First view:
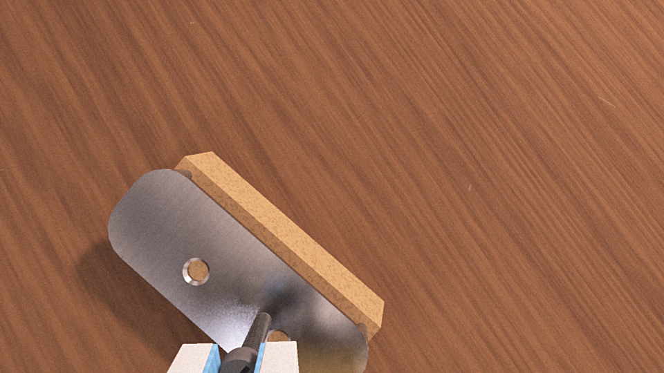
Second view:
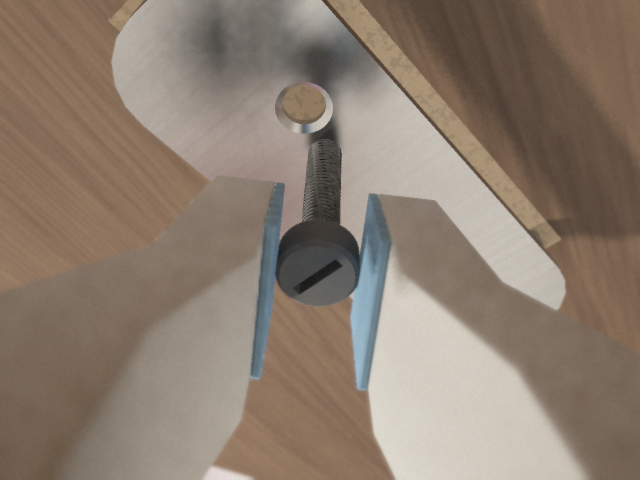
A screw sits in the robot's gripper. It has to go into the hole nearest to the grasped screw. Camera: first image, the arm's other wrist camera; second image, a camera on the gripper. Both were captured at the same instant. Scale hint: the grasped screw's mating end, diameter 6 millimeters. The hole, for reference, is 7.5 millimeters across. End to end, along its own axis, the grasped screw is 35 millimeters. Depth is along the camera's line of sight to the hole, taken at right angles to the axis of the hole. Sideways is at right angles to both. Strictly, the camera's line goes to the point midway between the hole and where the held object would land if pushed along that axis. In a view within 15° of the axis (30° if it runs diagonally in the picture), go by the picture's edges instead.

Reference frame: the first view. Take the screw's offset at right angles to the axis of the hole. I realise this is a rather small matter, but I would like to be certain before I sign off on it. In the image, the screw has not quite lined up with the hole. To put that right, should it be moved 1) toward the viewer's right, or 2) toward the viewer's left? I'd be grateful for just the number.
1

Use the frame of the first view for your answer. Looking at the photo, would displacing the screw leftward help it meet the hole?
No

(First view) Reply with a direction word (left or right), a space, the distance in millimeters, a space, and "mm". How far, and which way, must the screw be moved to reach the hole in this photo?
right 8.0 mm

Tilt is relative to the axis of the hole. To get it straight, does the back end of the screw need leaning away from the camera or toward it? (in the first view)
Toward the camera

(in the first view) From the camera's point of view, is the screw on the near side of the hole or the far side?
The near side.

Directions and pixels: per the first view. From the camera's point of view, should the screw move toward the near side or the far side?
Toward the far side.

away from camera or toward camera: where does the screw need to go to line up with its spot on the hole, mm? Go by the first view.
away from camera, 4.7 mm

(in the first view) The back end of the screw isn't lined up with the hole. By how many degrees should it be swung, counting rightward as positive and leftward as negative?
-5°
